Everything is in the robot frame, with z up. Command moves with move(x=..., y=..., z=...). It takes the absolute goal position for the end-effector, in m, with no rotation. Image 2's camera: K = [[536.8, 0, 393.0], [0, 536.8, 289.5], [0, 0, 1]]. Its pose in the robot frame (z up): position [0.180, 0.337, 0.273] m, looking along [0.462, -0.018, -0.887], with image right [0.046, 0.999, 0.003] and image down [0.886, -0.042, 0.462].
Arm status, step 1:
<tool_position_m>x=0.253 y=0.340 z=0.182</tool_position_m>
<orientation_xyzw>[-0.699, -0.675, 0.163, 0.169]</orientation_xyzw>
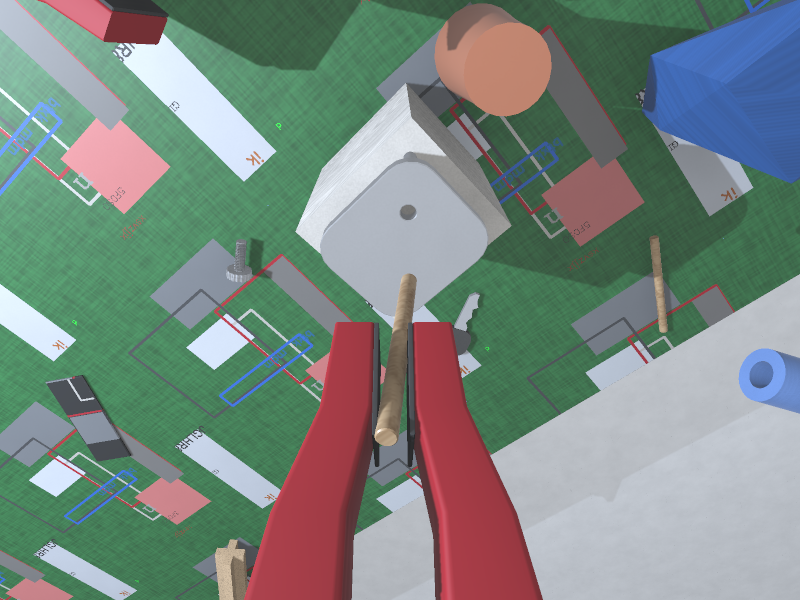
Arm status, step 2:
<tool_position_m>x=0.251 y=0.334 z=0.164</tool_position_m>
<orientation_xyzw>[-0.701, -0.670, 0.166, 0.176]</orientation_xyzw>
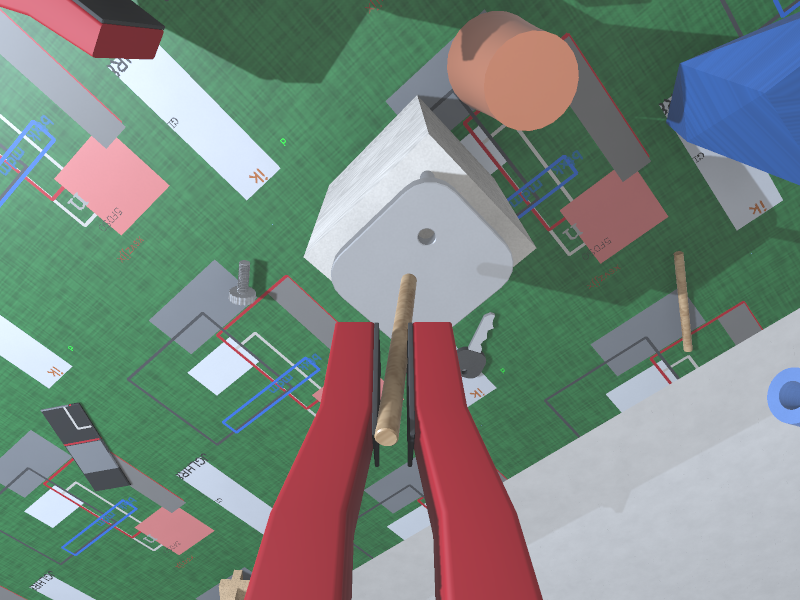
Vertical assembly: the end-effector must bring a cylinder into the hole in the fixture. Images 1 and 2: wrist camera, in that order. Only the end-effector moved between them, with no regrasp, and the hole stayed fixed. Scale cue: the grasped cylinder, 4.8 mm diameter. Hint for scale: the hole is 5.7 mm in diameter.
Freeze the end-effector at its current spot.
move(x=0.251, y=0.334, z=0.164)
